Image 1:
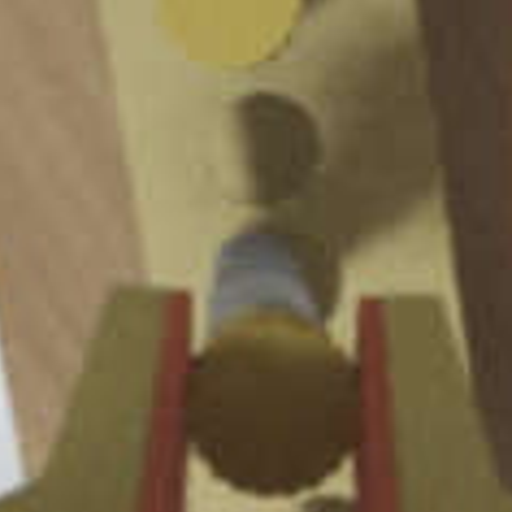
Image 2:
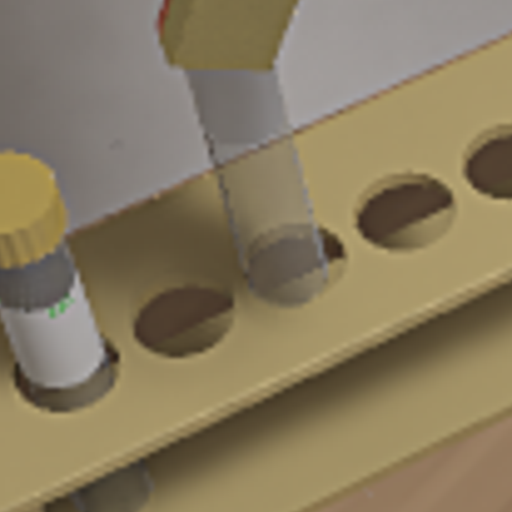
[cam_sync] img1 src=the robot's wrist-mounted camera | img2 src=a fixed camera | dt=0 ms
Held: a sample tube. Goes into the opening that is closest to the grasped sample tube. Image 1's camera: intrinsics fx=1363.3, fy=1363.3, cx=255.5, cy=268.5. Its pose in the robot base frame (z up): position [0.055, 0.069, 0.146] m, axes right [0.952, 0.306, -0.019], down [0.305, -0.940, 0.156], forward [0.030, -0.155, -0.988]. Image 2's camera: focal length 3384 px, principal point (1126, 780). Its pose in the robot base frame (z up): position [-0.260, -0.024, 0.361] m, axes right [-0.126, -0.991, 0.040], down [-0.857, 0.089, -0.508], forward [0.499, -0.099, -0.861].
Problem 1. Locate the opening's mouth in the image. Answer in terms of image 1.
(285, 286)
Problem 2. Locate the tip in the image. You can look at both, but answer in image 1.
(255, 274)
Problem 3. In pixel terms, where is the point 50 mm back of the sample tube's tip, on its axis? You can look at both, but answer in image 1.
(266, 360)
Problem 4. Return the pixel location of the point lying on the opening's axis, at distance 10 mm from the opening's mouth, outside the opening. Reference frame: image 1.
(285, 300)
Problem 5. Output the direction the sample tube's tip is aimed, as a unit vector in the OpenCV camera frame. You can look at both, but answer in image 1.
[-0.02, -0.16, 0.99]
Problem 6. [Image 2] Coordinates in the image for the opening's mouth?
(295, 263)
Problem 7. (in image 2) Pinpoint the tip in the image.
(289, 280)
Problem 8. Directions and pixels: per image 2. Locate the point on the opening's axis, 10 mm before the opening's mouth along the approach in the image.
(282, 218)
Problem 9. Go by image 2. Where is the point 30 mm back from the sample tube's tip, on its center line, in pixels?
(248, 134)
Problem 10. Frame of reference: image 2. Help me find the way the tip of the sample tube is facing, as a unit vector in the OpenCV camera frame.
[-0.02, 0.54, 0.84]
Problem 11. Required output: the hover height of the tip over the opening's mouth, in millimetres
1.5 mm
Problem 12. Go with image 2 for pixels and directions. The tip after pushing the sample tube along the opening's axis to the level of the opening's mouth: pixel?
(290, 286)
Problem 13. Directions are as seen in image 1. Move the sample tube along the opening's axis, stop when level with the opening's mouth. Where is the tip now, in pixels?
(255, 272)
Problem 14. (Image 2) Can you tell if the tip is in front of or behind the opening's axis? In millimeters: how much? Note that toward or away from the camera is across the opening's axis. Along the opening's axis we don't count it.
In front, 4.1 mm
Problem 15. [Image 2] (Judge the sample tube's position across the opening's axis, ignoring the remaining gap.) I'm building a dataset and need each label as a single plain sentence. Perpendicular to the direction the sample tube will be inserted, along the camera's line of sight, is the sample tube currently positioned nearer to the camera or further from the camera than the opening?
It is positioned nearer to the camera.
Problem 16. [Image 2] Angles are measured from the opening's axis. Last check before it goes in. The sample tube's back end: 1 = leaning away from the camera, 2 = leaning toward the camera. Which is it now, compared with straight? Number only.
1
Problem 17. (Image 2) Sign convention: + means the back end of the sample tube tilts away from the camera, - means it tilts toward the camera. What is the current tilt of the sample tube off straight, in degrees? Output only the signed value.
+2.4
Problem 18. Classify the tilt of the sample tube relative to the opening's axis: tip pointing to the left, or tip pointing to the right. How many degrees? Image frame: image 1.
Left, 2.4°
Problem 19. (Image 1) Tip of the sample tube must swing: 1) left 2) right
2
